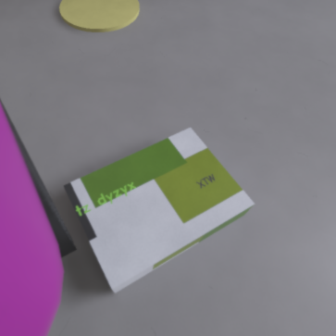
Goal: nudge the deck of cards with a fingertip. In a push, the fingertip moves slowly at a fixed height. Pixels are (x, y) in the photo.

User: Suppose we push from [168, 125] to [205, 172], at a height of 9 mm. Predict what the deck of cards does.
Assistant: It slides, and turns clockwise by about 25° (seen from above).
